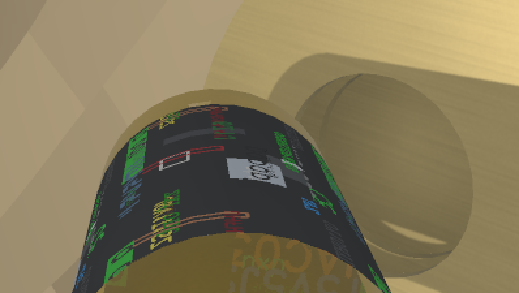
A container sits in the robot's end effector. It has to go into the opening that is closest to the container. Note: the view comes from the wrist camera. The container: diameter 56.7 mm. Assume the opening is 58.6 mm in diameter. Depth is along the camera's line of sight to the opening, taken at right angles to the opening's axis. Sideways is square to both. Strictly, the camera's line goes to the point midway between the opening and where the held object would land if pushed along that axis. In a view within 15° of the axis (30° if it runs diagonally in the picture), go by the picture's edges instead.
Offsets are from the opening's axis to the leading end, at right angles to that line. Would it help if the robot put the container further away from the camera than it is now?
No

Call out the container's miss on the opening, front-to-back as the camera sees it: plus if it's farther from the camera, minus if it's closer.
+9 mm

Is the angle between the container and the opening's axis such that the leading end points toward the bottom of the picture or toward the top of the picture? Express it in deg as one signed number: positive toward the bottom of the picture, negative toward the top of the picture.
-20.8

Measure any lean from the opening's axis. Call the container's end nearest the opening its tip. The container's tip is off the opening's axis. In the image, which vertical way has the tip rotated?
Up

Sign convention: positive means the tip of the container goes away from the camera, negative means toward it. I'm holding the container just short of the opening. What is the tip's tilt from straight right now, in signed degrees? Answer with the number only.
33.3

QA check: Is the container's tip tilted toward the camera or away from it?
The tip is tilted 33.3° away from the camera.
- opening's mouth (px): [372, 175]
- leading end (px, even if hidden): [214, 199]
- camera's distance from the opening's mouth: 27.5 cm
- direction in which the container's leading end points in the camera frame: [0.00, -0.12, 0.99]
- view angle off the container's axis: 20.4 degrees
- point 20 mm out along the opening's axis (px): [338, 191]
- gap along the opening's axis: 59 mm
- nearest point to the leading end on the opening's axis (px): [259, 228]
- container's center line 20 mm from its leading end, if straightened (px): [163, 220]
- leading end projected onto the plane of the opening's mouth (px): [332, 153]
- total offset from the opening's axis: 14 mm
